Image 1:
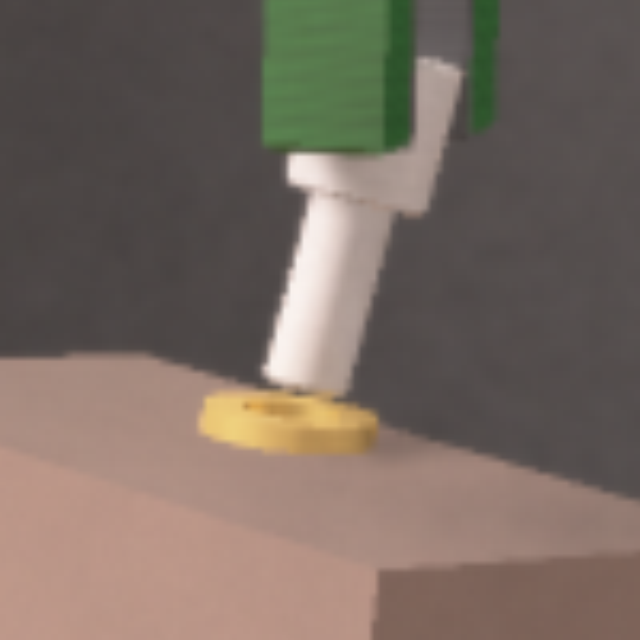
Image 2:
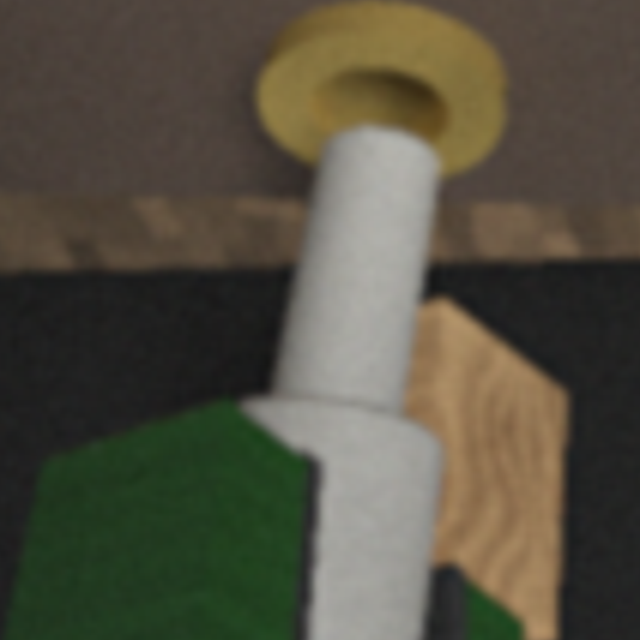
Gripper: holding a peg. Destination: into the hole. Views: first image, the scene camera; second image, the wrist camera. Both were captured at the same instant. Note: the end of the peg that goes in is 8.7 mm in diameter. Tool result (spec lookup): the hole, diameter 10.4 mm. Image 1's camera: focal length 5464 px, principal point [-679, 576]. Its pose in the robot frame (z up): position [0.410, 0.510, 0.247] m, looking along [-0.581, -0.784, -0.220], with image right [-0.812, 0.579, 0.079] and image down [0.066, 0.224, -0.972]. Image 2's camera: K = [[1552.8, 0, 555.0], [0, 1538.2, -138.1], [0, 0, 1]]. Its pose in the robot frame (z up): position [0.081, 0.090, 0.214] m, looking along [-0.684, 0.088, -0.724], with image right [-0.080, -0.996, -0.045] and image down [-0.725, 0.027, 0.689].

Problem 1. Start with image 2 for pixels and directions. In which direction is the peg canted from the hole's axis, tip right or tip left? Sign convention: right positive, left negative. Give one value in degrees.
1

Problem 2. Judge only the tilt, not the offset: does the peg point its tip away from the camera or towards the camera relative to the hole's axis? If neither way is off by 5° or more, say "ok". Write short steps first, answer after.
If it were straight, the peg would be seen about 55° from end-on
It's seen about 63° from end-on
Its tail end leans 63 - 55 = 8° away from the camera, so its tip points towards the camera
Answer: towards
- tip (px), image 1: [304, 388]
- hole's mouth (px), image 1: [291, 410]
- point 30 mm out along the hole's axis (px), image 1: [325, 128]
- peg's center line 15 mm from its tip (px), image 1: [340, 250]
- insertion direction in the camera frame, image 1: [-0.08, 0.97, 0.22]
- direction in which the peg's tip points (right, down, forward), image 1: [-0.22, 0.96, 0.18]
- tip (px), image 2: [382, 150]
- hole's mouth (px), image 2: [380, 111]
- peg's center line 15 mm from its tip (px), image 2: [347, 347]
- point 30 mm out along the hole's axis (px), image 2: [317, 510]
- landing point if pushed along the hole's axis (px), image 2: [386, 125]
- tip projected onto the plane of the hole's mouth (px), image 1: [301, 409]
